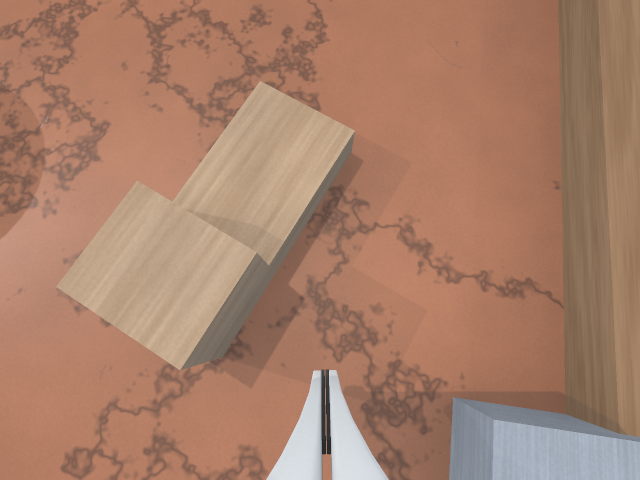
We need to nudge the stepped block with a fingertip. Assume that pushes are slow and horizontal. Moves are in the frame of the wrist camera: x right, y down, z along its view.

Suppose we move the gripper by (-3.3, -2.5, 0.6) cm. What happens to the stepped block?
It slides, and turns clockwise by about 10° (seen from above).

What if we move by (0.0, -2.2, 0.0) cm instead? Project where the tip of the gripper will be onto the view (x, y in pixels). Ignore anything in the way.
(325, 291)
